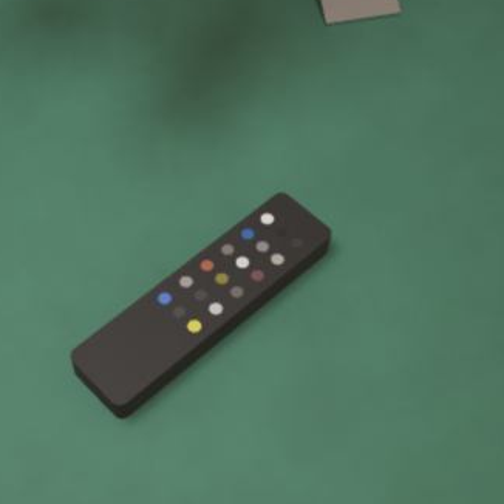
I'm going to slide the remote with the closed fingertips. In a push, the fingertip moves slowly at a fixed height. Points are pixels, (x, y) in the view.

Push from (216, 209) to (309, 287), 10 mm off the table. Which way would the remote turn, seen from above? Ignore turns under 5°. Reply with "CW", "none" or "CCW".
CW
